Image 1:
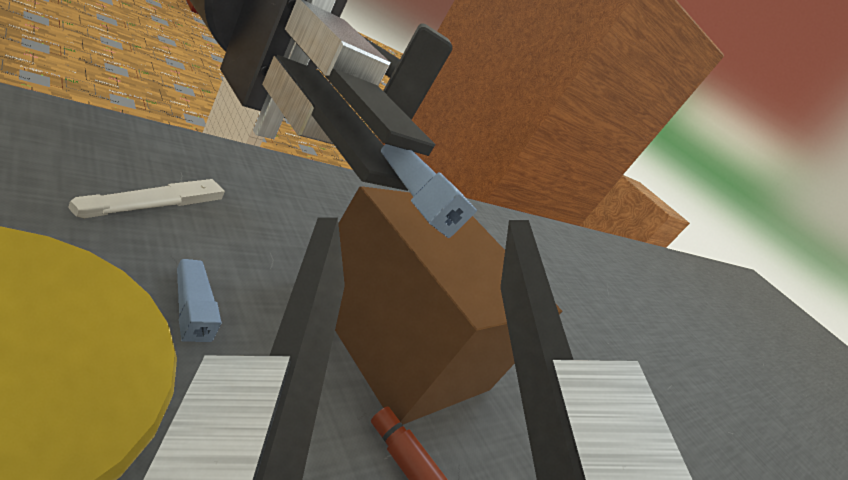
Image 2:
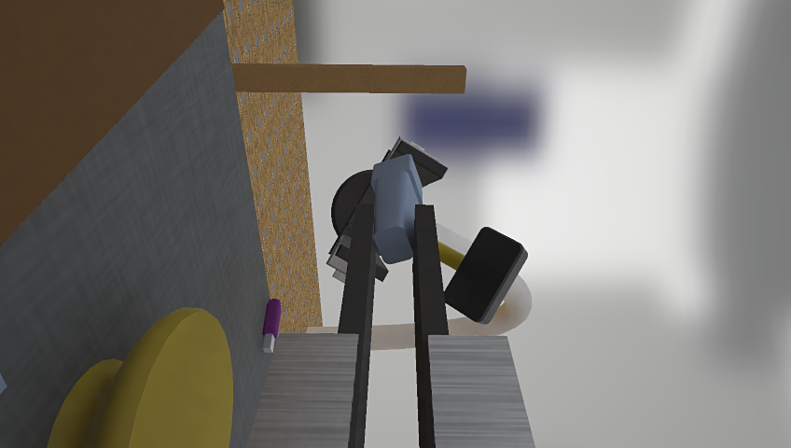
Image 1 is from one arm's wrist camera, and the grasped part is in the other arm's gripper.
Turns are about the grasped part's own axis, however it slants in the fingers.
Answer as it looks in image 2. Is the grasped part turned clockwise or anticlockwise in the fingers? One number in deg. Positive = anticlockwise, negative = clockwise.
20

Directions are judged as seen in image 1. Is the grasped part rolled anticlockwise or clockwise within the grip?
clockwise

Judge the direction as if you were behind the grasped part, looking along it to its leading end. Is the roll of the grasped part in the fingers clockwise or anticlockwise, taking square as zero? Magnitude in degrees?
20° anticlockwise

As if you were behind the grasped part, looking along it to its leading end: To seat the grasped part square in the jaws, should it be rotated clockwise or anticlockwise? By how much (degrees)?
20° clockwise
